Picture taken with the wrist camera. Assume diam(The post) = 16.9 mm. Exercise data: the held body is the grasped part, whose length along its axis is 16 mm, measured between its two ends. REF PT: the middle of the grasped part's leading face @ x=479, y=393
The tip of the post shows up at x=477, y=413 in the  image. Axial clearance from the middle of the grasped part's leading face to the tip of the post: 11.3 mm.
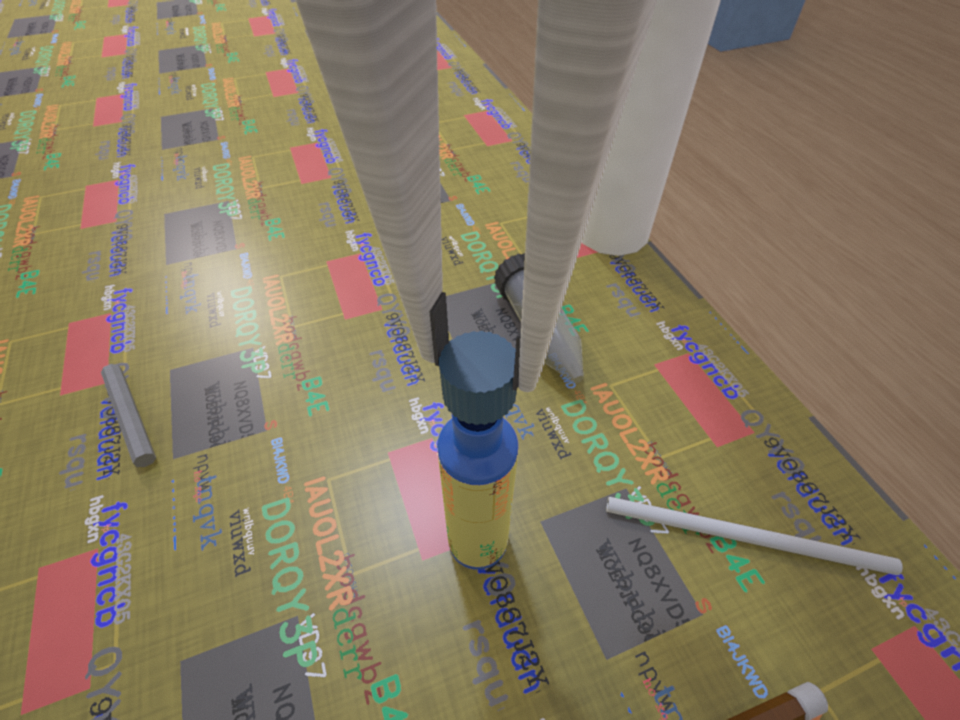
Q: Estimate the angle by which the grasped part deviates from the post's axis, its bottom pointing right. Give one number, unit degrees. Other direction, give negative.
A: 1
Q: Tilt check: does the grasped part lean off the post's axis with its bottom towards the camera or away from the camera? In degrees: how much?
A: 0 deg
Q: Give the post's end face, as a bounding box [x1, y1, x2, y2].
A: [451, 392, 503, 435]
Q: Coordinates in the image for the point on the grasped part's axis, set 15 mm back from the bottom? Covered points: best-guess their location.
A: x=478, y=362
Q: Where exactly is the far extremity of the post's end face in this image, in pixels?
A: x=477, y=392
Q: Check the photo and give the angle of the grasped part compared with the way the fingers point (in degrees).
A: 1 deg
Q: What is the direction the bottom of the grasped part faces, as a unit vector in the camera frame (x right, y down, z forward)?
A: [0.02, 0.64, 0.77]
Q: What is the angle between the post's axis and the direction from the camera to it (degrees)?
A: 34 deg
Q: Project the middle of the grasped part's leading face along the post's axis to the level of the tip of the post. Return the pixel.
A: x=479, y=413
